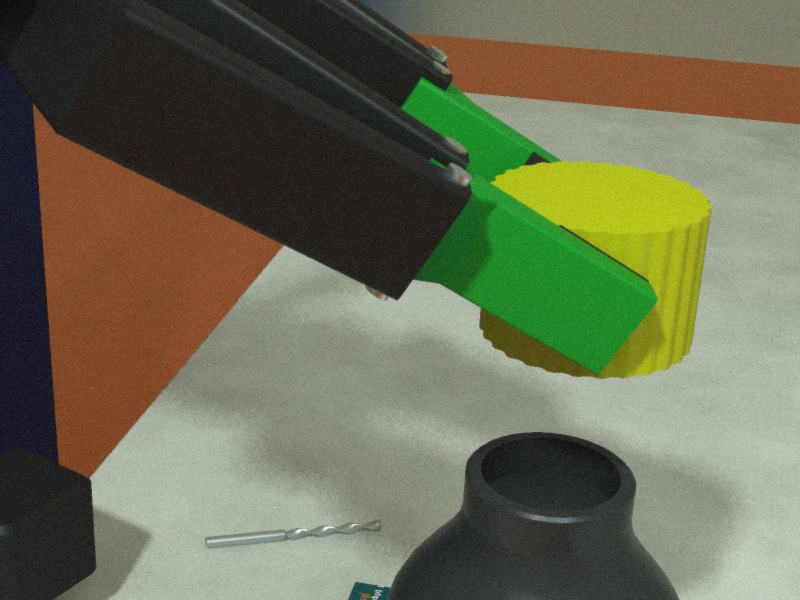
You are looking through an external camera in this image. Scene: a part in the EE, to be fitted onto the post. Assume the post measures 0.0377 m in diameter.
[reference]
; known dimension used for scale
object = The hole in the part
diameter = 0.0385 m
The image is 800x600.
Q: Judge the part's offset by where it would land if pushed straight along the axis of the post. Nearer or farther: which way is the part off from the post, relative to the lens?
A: Nearer
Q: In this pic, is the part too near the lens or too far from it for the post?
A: Too near
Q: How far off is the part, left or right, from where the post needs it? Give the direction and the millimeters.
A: 4 mm right
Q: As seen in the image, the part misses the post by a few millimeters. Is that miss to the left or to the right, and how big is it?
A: To the right, 4 mm
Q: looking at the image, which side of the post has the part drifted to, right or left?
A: right
